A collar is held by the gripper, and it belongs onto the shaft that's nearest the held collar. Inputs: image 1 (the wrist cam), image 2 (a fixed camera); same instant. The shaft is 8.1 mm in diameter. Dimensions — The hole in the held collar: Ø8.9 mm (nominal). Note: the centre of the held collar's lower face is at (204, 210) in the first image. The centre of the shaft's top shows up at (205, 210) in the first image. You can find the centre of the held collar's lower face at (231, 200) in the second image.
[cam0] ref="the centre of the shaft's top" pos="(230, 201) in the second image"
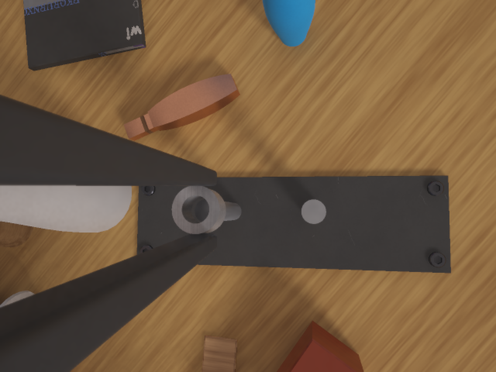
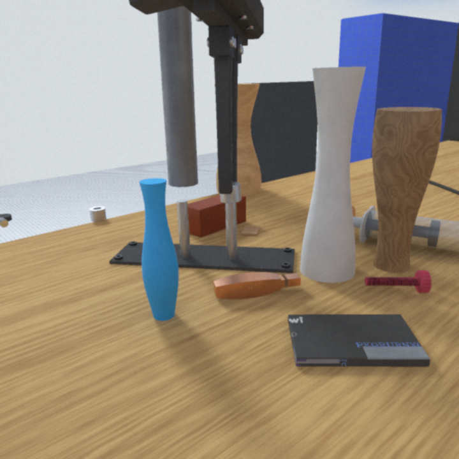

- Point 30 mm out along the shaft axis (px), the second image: (229, 160)
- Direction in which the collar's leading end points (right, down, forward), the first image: [0.12, 0.10, 0.99]
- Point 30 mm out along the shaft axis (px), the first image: (174, 210)
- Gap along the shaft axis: 1.1 mm
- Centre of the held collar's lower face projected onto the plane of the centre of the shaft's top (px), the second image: (231, 201)
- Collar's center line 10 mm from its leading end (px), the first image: (196, 209)

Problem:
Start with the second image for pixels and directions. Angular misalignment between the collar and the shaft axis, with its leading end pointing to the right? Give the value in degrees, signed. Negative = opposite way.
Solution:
3.3

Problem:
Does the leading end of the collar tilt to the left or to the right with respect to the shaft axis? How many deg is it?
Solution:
3.3° right
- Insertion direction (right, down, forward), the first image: [0.17, 0.07, 0.98]
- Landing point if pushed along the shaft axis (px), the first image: (205, 210)

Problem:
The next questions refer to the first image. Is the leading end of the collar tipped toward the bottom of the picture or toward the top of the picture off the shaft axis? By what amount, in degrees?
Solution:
1.7° down

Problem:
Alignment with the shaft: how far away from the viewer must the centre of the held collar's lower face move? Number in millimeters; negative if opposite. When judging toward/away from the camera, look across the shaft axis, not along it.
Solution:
-0.3

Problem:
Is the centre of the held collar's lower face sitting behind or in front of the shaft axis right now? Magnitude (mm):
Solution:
0.3 mm behind
